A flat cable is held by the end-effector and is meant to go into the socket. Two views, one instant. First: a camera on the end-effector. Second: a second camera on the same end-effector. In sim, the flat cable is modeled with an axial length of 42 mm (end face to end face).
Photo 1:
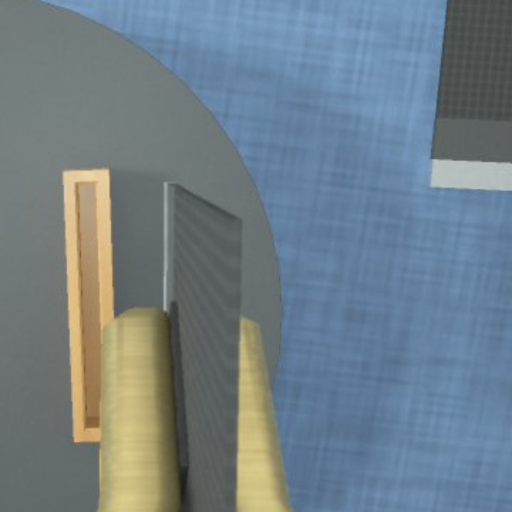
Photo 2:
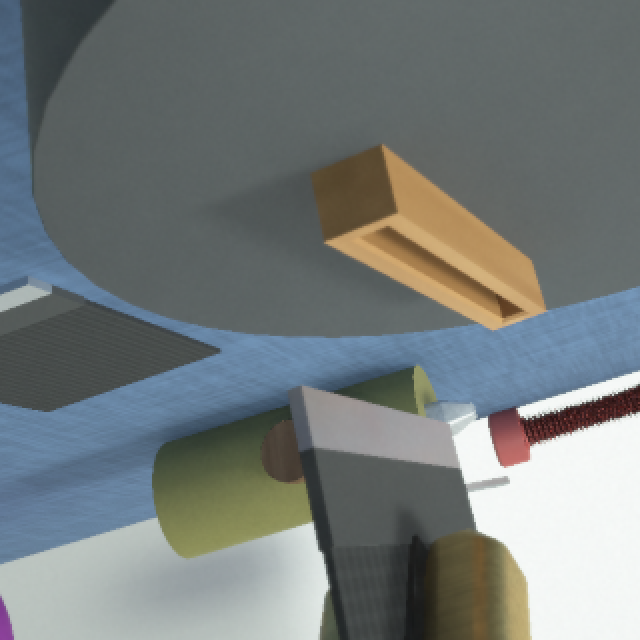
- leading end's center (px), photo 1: (168,313)
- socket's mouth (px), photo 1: (90,309)
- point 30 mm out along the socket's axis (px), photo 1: (86,398)
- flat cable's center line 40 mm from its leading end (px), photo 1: (224,477)
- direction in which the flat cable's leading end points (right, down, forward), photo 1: [0.00, -0.11, 0.99]
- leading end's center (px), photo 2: (381,409)
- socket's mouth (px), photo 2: (454,282)
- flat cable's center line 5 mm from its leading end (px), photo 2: (396,475)
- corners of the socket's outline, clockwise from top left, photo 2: (356,240), (386,228), (525,314), (503,321)
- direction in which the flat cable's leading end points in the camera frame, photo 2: [-0.27, -0.86, 0.44]
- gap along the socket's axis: 7.1 mm
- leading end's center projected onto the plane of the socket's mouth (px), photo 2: (362,321)
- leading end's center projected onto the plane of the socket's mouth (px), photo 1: (162,298)

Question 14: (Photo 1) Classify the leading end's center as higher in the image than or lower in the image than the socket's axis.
higher

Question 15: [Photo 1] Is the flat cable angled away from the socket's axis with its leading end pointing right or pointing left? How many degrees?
right, 1°

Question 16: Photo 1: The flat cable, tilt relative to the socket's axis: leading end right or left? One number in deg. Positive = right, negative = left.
1

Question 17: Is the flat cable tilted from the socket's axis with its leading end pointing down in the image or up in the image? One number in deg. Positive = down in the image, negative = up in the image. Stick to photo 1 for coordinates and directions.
1

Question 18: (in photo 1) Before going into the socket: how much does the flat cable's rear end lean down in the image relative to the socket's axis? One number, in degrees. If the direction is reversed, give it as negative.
-1

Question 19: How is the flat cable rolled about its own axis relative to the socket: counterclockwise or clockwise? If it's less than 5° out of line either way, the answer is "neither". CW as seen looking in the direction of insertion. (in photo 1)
neither

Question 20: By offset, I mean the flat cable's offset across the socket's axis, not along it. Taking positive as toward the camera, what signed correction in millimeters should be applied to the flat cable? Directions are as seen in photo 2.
+3.9 mm

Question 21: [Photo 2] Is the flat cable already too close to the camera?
No
